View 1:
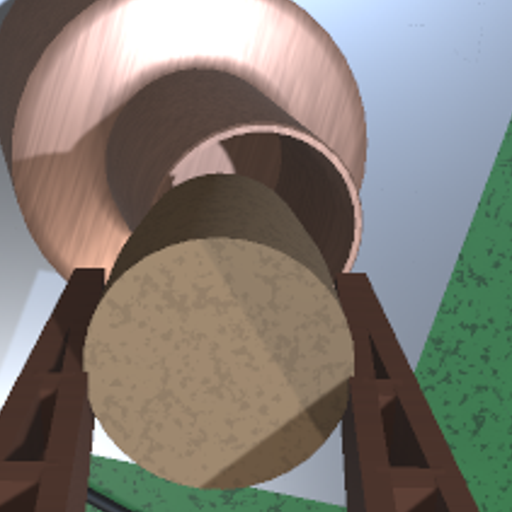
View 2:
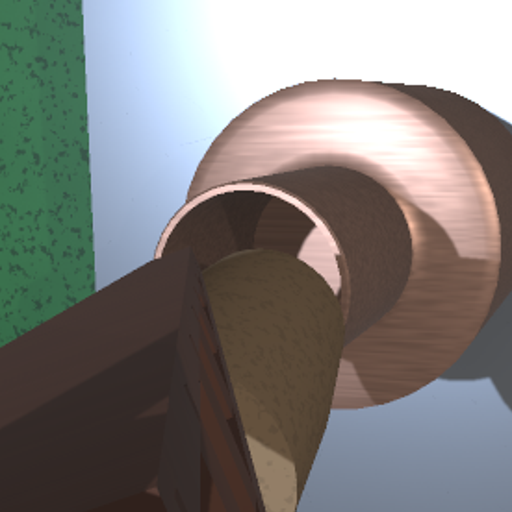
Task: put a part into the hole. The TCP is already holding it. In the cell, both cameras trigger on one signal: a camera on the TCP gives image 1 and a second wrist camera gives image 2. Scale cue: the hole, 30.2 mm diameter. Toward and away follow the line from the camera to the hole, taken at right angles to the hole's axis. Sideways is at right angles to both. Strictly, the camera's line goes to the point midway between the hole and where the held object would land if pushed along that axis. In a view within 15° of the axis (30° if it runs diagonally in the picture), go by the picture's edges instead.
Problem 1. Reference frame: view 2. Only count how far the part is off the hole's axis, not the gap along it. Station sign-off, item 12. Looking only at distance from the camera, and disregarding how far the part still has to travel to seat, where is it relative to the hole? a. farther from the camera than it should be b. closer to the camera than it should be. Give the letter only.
b
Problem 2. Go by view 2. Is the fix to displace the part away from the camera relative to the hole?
Yes
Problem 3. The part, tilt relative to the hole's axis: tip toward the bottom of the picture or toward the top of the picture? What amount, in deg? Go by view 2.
Up, 12°
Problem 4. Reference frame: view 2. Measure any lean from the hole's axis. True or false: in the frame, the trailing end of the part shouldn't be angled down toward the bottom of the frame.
True
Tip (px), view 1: (220, 254)
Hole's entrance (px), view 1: (257, 232)
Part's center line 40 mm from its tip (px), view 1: (219, 351)
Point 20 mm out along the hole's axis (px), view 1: (290, 272)
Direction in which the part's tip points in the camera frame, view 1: [-0.01, -0.36, 0.93]
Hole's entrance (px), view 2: (246, 288)
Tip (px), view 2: (266, 325)
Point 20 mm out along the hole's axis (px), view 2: (197, 310)
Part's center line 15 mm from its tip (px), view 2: (238, 365)
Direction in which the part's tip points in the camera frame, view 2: [0.27, -0.44, 0.85]
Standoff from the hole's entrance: 3 mm
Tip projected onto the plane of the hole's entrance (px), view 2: (271, 322)
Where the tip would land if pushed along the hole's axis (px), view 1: (217, 249)
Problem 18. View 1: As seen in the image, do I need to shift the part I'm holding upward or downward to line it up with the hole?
upward
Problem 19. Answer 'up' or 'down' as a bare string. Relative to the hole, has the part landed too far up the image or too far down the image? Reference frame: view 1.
down
